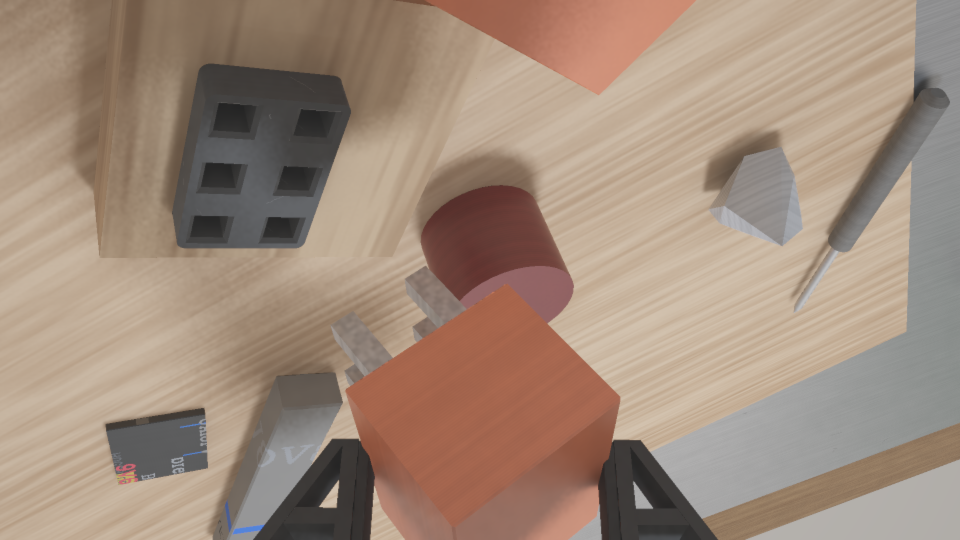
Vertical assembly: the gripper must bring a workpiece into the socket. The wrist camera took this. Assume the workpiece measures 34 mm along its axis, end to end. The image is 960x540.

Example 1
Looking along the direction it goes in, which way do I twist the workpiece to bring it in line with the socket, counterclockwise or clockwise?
Twist it 23° clockwise.
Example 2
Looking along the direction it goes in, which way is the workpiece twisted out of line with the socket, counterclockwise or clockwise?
It's twisted 23° counterclockwise out of line.
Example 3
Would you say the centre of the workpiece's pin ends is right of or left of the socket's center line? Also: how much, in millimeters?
12 mm right
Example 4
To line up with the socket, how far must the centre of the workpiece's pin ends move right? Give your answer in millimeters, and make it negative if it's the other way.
-12
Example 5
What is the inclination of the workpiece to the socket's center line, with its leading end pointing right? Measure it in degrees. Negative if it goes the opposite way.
-20
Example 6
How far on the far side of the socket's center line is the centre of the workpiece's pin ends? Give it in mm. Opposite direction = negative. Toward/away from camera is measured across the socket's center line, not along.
8
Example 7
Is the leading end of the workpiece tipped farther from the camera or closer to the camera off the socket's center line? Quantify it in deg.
2° farther
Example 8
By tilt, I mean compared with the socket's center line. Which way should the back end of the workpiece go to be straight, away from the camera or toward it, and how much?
Away from the camera, 2 degrees.
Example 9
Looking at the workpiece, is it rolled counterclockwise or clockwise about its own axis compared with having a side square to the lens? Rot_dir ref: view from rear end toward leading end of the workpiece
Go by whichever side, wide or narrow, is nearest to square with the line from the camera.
clockwise
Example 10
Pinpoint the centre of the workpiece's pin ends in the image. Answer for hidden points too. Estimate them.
[390, 348]
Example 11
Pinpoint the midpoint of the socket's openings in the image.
[260, 180]
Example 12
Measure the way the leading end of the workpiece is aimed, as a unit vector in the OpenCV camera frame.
[-0.62, -0.62, 0.49]
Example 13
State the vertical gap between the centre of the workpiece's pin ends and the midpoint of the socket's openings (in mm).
31
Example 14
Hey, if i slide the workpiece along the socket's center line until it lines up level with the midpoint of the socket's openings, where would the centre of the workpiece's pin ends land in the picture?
[343, 193]
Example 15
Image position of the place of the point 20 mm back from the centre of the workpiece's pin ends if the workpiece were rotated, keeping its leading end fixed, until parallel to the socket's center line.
[427, 470]
